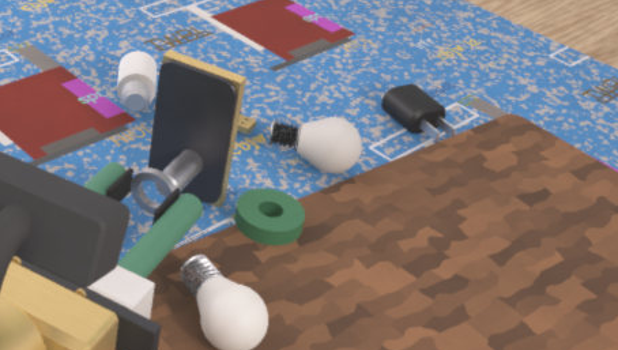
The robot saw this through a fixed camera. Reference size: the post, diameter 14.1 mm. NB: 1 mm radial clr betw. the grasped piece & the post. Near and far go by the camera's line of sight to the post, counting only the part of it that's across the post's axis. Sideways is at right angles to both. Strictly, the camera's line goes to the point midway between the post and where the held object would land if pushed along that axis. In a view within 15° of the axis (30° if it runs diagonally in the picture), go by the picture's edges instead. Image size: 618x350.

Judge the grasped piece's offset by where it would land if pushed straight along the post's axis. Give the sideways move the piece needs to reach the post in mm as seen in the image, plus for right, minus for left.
+2.7 mm
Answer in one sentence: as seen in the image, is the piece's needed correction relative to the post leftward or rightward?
Its needed correction is rightward.
